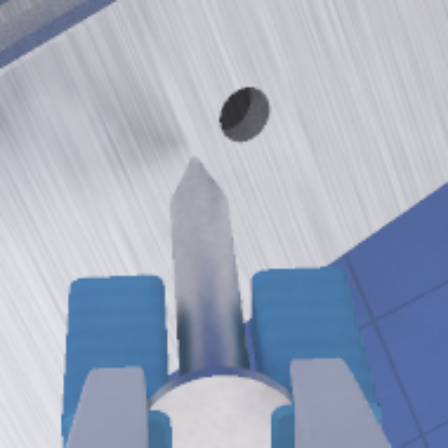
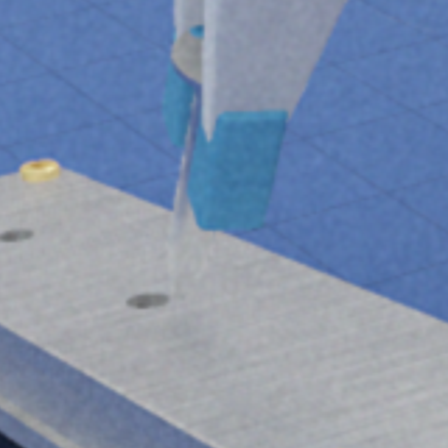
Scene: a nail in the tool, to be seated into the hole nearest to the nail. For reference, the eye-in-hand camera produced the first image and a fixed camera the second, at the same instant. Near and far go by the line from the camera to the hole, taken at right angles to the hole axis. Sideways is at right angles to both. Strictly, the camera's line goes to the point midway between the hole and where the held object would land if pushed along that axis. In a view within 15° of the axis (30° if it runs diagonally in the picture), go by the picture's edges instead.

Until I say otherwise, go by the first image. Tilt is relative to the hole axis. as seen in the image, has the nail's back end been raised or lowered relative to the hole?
it's been lowered.
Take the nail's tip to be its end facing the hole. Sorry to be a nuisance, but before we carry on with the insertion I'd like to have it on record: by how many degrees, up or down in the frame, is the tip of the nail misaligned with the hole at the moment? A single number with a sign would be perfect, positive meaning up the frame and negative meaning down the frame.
+23°
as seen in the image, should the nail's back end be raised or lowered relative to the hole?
it should be raised.
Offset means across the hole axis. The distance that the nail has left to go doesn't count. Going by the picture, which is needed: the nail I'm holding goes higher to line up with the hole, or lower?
higher
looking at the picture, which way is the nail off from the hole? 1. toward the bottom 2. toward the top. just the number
1
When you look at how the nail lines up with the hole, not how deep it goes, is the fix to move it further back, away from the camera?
Yes
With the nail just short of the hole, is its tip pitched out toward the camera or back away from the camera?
Back away from the camera
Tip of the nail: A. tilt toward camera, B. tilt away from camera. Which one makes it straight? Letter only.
A
